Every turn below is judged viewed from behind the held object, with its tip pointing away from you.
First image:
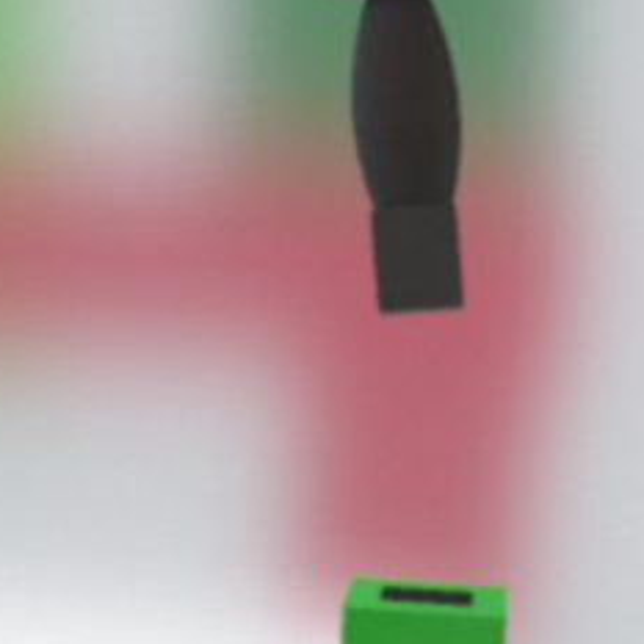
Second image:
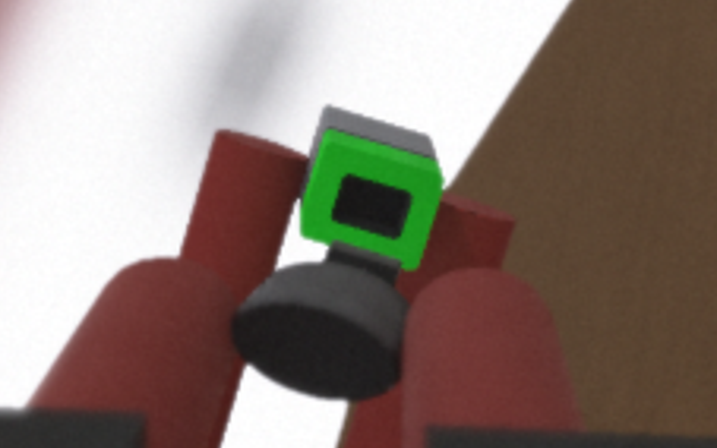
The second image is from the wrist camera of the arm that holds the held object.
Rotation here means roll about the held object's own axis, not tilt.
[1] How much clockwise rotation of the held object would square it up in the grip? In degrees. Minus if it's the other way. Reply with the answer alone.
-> -15.0
